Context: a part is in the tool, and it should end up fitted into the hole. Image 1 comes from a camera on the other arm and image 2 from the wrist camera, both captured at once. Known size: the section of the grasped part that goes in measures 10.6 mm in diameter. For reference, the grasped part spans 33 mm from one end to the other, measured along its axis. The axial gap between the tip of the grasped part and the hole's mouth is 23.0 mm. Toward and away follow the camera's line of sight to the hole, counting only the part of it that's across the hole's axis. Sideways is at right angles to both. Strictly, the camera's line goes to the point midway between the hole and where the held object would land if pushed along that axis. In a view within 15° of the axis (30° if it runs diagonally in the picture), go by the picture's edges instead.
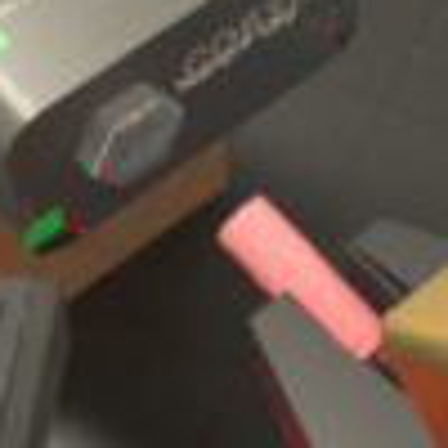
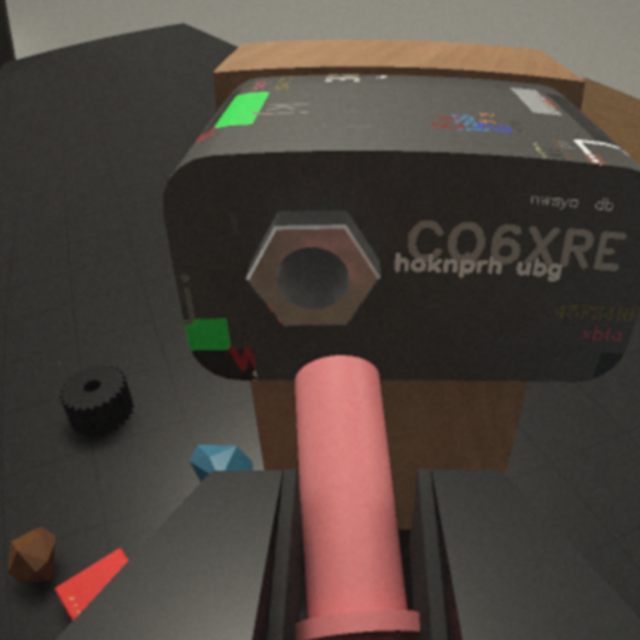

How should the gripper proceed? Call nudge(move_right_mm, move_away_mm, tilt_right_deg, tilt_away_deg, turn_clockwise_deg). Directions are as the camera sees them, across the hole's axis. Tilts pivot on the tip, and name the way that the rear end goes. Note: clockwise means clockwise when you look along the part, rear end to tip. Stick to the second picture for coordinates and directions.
nudge(-4.4, -0.7, -7, -16, 0)

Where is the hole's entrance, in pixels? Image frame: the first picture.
(140, 145)

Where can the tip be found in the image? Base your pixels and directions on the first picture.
(240, 217)

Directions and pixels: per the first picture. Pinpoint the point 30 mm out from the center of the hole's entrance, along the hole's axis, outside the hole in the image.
(246, 254)

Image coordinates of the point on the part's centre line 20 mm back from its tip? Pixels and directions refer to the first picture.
(319, 300)

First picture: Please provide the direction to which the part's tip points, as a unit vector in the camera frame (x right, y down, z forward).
[-0.69, -0.70, 0.18]

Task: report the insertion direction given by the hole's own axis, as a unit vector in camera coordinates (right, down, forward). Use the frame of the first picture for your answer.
[-0.64, -0.61, 0.46]

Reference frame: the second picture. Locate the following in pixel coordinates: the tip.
(337, 380)

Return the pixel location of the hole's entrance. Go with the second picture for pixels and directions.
(312, 279)

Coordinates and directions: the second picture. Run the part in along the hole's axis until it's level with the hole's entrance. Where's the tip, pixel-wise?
(340, 285)

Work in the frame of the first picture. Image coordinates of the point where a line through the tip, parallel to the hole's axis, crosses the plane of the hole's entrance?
(159, 135)
